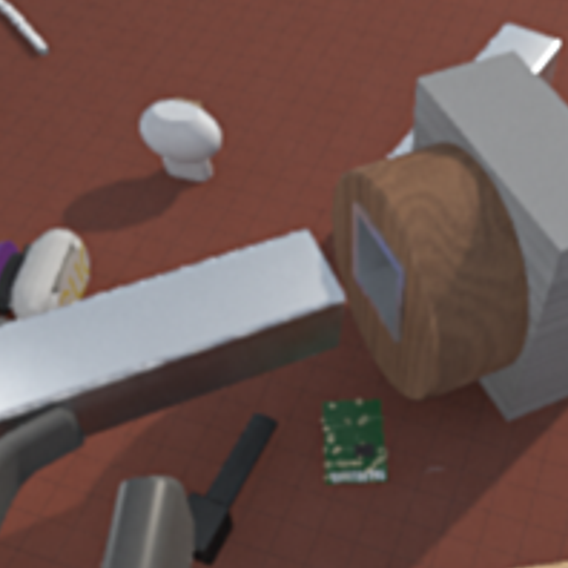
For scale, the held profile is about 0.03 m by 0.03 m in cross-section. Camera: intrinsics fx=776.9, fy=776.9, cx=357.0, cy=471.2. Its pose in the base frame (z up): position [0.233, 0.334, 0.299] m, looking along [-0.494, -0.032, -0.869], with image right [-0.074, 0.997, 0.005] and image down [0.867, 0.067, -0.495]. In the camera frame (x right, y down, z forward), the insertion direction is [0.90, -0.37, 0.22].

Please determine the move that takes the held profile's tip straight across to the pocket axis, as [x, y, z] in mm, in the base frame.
[-0.6, -0.4, -2.6]
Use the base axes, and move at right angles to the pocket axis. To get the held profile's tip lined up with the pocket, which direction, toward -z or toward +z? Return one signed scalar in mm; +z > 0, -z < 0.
-3
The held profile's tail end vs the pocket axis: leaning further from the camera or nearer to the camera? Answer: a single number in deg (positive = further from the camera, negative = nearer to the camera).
-2
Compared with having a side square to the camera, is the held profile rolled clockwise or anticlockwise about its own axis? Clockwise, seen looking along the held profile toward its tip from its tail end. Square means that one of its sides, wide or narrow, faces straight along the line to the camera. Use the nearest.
Anticlockwise
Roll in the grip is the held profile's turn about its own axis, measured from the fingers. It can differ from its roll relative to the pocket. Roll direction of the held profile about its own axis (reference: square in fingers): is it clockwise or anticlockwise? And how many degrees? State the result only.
Clockwise, 10°
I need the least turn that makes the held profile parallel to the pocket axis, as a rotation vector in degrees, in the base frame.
[2, 1, -1]
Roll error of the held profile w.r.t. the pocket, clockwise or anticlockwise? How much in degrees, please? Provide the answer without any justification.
Clockwise, 8°
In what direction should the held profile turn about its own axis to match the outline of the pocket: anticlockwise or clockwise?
Anticlockwise
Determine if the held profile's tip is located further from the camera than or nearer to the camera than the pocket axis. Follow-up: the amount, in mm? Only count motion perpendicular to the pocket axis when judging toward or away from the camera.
Unclear from this view: probably between 8 mm nearer and 5 mm further. I'd look again from closer, or from another side.
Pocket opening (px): x=376, y=274
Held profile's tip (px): x=322, y=290
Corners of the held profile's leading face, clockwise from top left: x=305, y=226, x=345, y=297, x=338, y=349, x=302, y=283
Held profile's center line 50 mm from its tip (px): x=181, y=338
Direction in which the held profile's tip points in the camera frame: [0.89, -0.37, 0.26]
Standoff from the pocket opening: 21 mm
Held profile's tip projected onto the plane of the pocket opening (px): x=377, y=270
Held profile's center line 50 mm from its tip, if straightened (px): x=181, y=339
